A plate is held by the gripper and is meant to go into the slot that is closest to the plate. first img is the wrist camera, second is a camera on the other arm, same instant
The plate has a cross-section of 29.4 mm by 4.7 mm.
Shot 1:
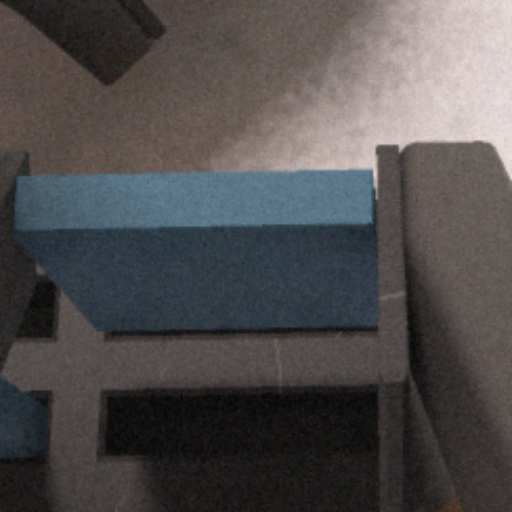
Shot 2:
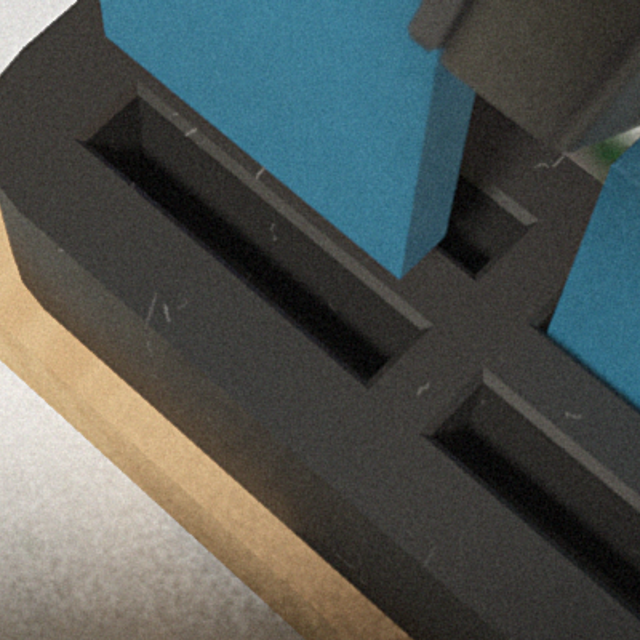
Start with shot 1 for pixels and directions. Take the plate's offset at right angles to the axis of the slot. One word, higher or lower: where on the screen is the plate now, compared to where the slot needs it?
lower
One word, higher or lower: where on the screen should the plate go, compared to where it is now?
higher
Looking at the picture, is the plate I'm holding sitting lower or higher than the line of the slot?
lower
